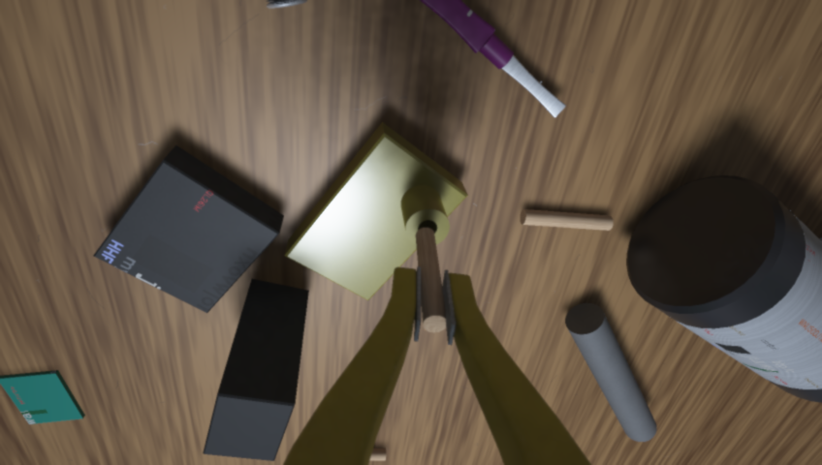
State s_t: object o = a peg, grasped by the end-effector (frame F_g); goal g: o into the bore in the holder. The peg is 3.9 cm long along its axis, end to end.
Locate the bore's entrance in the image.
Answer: (427, 228)

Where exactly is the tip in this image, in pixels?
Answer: (425, 235)

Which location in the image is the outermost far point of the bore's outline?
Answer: (429, 236)

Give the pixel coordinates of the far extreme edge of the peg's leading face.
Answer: (427, 242)

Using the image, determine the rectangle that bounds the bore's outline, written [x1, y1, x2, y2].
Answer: [417, 219, 437, 236]

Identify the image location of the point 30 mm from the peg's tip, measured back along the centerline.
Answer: (432, 299)

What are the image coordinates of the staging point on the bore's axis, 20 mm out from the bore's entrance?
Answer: (437, 263)

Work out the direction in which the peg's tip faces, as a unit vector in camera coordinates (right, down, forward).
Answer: [-0.05, -0.58, 0.81]

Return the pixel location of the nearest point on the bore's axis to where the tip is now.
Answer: (429, 233)

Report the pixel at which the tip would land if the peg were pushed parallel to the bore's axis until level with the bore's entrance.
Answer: (423, 230)

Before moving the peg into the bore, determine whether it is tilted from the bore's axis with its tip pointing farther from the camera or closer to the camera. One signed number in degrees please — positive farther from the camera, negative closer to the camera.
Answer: -3

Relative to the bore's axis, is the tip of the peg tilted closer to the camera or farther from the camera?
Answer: Closer

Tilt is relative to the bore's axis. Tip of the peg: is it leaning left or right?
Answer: Right.

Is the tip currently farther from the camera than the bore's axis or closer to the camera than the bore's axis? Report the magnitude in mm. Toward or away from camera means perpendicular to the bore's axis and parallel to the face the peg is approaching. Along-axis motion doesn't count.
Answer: Farther, 0.3 mm

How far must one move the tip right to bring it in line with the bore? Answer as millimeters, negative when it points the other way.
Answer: 1.4

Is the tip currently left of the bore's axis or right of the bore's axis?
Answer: Left
